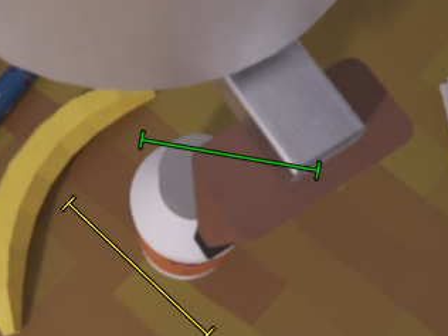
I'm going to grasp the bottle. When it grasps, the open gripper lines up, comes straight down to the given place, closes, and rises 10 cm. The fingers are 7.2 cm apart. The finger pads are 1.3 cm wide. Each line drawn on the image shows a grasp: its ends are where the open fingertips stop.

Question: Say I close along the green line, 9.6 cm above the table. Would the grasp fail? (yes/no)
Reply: yes
